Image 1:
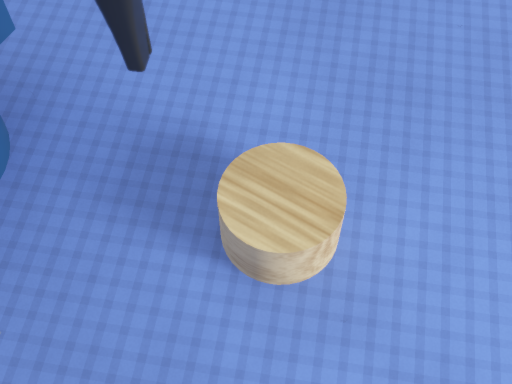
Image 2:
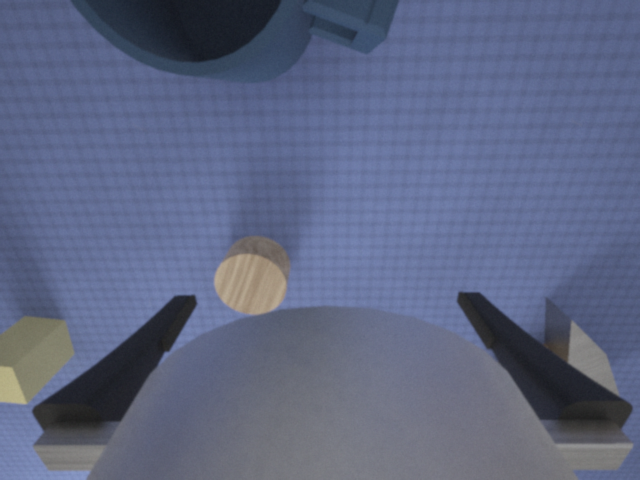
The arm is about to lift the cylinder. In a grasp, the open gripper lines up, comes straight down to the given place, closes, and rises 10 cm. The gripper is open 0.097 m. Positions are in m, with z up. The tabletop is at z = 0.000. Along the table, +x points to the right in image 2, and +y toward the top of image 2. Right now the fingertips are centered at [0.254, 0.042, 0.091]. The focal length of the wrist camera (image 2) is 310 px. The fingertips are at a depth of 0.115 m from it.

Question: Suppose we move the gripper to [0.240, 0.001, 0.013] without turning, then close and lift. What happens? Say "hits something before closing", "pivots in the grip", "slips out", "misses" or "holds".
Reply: hits something before closing

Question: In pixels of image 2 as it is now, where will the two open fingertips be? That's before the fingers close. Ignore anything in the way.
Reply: [228, 277] and [376, 276]

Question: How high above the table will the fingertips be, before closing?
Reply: 0.013 m
